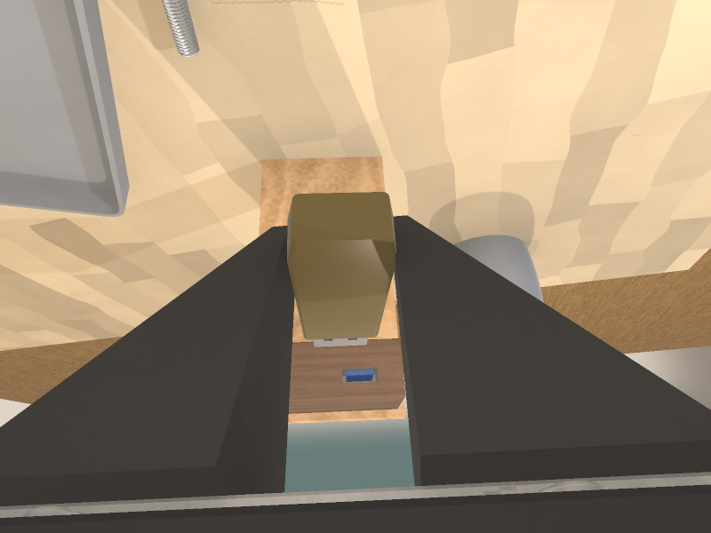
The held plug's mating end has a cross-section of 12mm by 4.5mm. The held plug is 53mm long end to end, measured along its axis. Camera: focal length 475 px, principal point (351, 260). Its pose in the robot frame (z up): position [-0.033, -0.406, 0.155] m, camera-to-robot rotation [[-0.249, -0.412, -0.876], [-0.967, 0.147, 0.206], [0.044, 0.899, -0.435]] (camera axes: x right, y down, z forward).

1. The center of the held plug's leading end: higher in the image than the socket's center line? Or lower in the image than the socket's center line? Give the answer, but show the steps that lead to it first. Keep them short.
Tip at (340, 336), socket at (360, 375)
Gap along the axis ≈ 62.8 mm
Pushed straight in, it lands at (341, 389)
Its miss has a component of 14.4 px toward the bottom of the picture
Scale that way ≈ 2.88 px/mm
Offset = 14.4 / 2.88 = 5.0 mm
Final answer: lower
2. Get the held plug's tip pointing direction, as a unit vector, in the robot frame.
[-0.96, 0.27, 0.00]
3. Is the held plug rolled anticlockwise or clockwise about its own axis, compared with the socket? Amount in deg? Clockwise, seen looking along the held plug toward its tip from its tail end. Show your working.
Across its tip, its midline runs from (314, 337) to (366, 335)
Matched to the socket, that would run from (314, 337) to (366, 335)
So it's rolled about 0°
Final answer: 0°
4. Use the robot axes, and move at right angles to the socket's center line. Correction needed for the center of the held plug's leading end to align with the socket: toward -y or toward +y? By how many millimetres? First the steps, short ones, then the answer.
Move to the right ≈ 6.5 mm, along [-0.26, -0.96, 0.04]
Move toward the bottom of the picture ≈ -5.0 mm, along [0.01, 0.04, 1.00]
y: 6.5 × -0.96 + -5.0 × 0.04 = -6.4 mm
Final answer: -y, 6.4 mm
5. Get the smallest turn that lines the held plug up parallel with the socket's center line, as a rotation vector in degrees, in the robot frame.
[0, 0, 1]
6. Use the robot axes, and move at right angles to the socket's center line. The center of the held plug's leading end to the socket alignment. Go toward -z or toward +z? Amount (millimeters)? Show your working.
Move to the right ≈ 6.5 mm, along [-0.26, -0.96, 0.04]
Move toward the bottom of the picture ≈ -5.0 mm, along [0.01, 0.04, 1.00]
z: 6.5 × 0.04 + -5.0 × 1.0 = -4.7 mm
Final answer: -z, 4.7 mm
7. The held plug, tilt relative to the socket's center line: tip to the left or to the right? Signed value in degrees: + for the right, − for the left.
-1
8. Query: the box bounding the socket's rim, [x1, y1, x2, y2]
[341, 366, 378, 383]
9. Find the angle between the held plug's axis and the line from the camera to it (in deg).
17°
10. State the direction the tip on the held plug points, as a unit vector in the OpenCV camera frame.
[-0.02, 0.44, 0.90]
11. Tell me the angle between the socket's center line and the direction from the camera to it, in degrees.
12°
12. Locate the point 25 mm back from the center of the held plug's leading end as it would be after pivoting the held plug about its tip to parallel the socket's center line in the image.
(339, 296)
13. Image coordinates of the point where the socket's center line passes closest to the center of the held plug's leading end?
(368, 316)
